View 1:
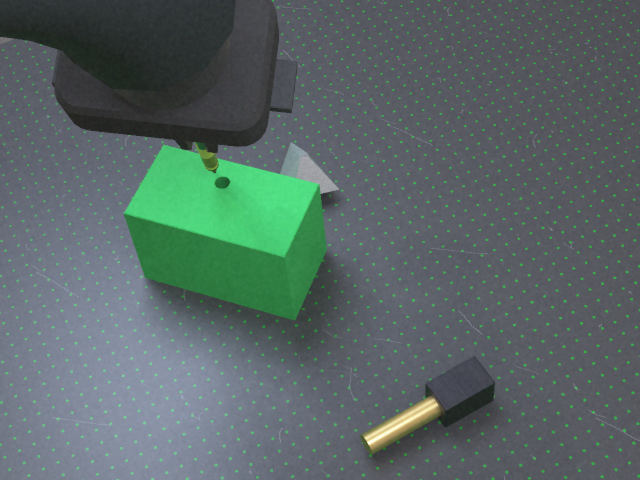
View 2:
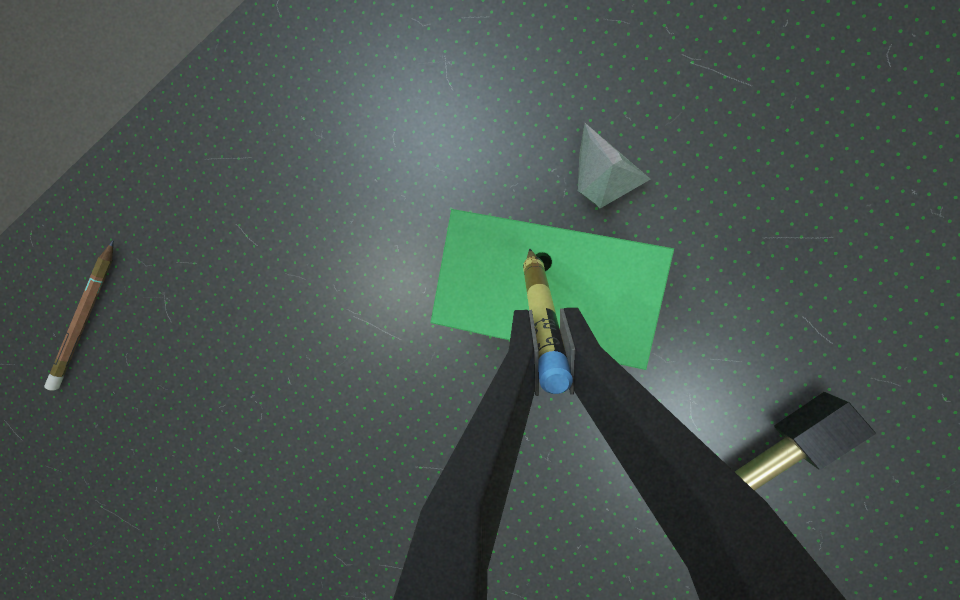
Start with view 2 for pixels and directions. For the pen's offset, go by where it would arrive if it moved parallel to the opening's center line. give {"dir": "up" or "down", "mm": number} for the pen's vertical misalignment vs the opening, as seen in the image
{"dir": "up", "mm": 5.2}

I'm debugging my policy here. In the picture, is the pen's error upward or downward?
Upward

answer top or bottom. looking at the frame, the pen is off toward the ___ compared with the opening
top

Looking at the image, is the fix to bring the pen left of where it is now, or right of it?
The fix is to bring it right.

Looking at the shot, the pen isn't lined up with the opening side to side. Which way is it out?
Left

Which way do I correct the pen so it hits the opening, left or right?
right

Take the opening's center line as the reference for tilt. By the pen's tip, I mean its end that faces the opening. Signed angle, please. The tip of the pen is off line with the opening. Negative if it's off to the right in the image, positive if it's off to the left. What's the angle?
6°

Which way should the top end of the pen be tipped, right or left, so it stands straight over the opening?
It should be tipped left.

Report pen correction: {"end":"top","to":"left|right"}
{"end":"top","to":"left"}

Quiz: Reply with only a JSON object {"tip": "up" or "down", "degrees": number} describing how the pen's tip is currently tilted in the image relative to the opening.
{"tip": "up", "degrees": 24}

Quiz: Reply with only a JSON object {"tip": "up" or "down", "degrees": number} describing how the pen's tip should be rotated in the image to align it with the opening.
{"tip": "down", "degrees": 24}

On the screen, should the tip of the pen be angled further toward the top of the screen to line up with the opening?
No
